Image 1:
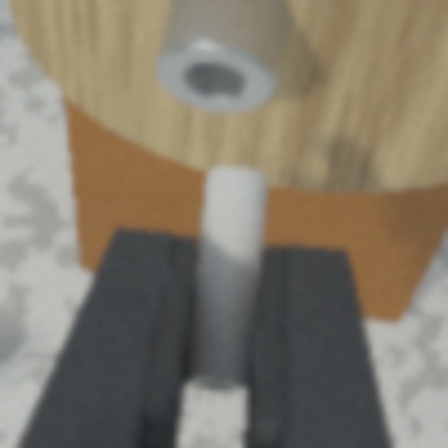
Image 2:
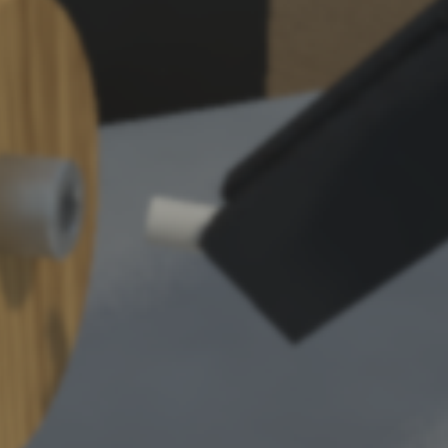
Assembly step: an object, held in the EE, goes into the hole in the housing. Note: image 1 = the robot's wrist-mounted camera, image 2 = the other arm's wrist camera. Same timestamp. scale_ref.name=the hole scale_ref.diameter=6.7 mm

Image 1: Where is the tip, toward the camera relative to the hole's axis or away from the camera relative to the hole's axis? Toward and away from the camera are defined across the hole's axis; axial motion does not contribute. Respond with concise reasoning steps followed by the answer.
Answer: Image 1: tip at (237, 178), hole at (215, 81)
Image 2: tip at (151, 220), hole at (69, 210)
Let g be the gap along the axis, d the offset away from image 1's camera, and s the offset to the right in image 1
s ≈ 4.1 mm
In image 1 it looks 9.2 mm out along the axis: 0.85 g + 0.52 d - 0.01 s = 9.2
In image 2 it looks 0.3 mm across the axis (down is positive): 0.92 d - 0.39 s = 0.3
Solving: g = 9.6 mm, d = 2.1 mm
Answer: Away

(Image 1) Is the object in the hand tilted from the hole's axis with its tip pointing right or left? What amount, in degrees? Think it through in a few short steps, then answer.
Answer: Tip at (237, 178)
20 mm back along its center line: (218, 366)
If it were straight, that would be at (206, 359)
The difference has a component of 14.0 px right
At about 10.21 px/mm, that's 14.0 / 10.21 = 1.4 mm
Its rear end leans asin(1.4 / 20) = 4° that way, so its tip points left
Answer: 4 deg left

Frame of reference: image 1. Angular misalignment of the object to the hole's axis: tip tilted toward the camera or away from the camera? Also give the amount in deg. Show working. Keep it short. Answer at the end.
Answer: Tip at (237, 178)
20 mm back along its center line: (218, 366)
If it were straight, that would be at (206, 359)
The difference has a component of 6.6 px away from the camera
At about 3.38 px/mm, that's 6.6 / 3.38 = 2.0 mm
Its rear end leans asin(2.0 / 20) = 6° that way, so its tip points toward the camera
Answer: 6 deg toward

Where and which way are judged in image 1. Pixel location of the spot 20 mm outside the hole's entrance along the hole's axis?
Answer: (182, 255)

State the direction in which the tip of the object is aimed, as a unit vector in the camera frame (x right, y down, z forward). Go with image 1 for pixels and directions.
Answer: [0.11, -0.96, 0.27]

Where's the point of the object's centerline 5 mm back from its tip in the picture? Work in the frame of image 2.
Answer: (189, 227)

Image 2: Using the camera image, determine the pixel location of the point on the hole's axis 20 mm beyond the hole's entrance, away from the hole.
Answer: (224, 226)

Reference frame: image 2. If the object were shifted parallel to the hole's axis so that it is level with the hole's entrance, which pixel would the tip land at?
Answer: (80, 213)

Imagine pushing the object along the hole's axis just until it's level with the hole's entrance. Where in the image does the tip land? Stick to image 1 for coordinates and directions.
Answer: (251, 98)
